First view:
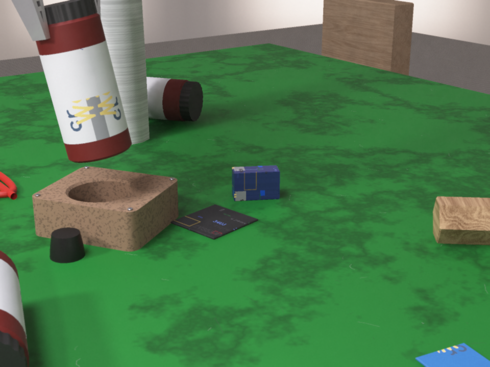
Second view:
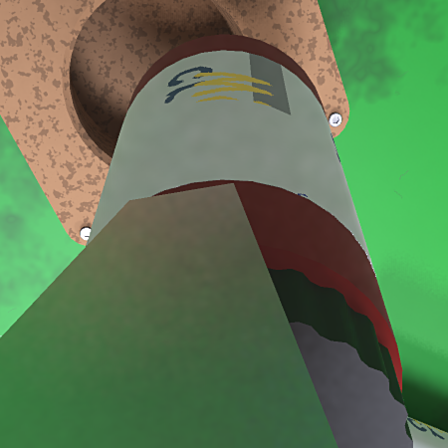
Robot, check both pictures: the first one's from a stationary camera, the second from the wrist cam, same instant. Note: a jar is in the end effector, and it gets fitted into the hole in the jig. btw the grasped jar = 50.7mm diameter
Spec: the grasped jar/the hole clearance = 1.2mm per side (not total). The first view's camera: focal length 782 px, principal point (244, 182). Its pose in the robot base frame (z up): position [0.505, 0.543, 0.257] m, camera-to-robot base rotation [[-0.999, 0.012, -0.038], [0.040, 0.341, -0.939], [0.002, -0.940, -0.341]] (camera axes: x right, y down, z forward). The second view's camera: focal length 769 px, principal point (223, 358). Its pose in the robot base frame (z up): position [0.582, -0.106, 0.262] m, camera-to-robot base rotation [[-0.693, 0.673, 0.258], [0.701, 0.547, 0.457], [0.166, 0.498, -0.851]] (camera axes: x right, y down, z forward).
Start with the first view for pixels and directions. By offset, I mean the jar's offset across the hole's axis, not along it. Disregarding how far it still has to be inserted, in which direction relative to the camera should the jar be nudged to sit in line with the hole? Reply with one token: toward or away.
away
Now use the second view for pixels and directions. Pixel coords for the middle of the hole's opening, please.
(163, 84)
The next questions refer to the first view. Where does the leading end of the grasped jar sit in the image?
(100, 153)
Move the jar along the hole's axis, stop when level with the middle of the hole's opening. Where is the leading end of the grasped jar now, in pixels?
(103, 195)
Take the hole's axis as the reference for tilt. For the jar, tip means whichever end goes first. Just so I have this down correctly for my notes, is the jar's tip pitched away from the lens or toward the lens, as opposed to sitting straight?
Toward
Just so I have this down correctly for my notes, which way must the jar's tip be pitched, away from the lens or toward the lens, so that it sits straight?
Away
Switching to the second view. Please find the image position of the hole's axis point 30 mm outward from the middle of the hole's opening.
(175, 107)
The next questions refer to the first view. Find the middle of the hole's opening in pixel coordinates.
(101, 189)
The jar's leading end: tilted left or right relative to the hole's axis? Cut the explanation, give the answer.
Right
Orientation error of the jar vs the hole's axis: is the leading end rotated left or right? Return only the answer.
Right
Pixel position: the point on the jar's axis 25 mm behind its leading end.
(92, 122)
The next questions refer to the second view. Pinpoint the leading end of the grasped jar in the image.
(225, 137)
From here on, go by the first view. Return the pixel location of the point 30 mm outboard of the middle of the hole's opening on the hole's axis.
(98, 154)
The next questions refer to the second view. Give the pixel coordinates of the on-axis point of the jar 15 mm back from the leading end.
(225, 160)
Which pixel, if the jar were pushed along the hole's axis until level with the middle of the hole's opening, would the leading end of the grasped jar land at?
(204, 106)
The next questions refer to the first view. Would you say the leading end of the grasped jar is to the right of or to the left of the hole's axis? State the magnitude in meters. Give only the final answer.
Right, 0.0016 m
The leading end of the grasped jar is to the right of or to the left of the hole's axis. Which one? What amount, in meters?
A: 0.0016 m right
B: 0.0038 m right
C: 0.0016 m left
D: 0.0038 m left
A
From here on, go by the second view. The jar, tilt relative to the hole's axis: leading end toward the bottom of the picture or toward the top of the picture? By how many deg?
Up, 6.2°
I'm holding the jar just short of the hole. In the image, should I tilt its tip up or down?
Down
